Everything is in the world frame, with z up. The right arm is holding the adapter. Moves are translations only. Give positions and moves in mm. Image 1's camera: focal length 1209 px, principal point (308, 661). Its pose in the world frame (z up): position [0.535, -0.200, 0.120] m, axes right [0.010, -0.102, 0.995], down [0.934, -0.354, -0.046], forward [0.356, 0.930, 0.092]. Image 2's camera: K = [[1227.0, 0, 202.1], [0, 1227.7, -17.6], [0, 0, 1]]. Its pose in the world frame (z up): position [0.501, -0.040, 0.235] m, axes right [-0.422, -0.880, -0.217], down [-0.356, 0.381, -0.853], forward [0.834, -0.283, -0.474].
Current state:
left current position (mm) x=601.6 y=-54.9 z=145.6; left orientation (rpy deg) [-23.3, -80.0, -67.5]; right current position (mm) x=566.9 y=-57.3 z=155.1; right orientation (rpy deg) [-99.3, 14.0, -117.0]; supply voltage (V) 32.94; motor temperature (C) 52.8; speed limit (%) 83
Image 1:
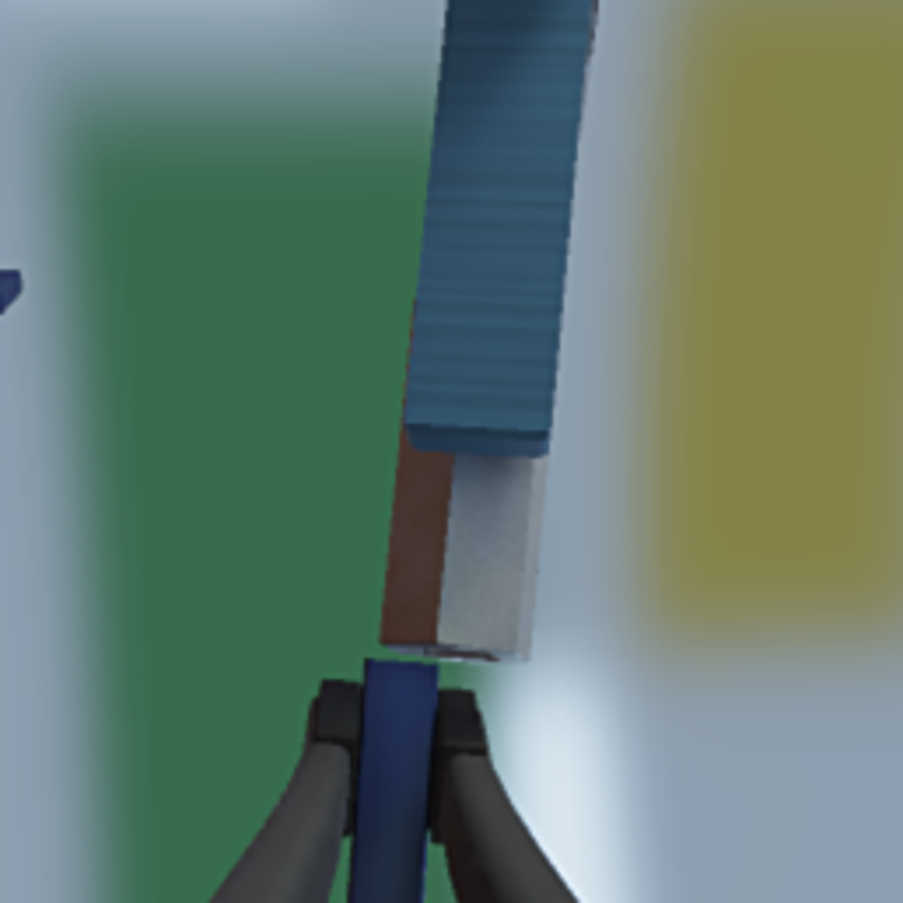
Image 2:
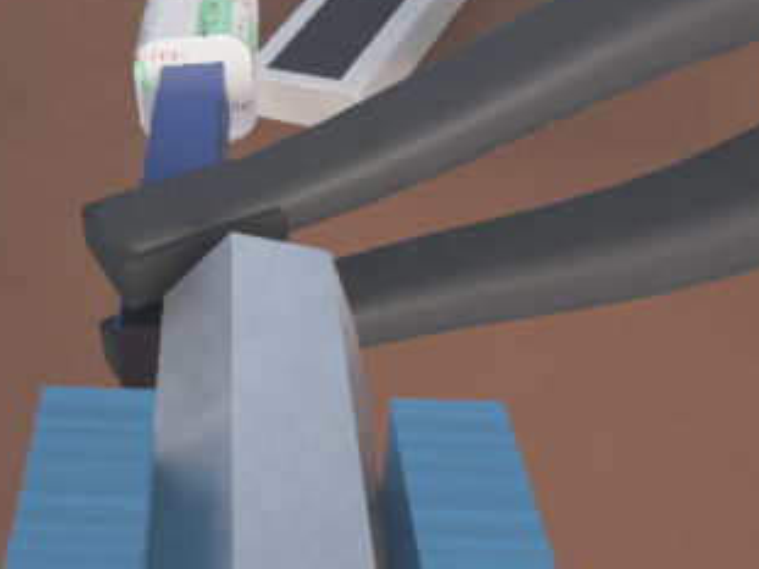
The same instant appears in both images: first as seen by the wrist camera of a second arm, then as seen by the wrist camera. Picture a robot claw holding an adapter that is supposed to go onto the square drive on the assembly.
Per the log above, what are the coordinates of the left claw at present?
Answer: x=601.6 y=-54.9 z=145.6
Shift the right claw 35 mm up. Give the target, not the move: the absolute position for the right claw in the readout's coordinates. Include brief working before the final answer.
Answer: Now at x=566.9 y=-57.3 z=155.1
Move by x=0.0 y=0.0 z=35.0
x: 566.9 + 0.0 = 566.9
y: -57.3 + 0.0 = -57.3
z: 155.1 + 35.0 = 190.1
=> x=566.9 y=-57.3 z=190.1
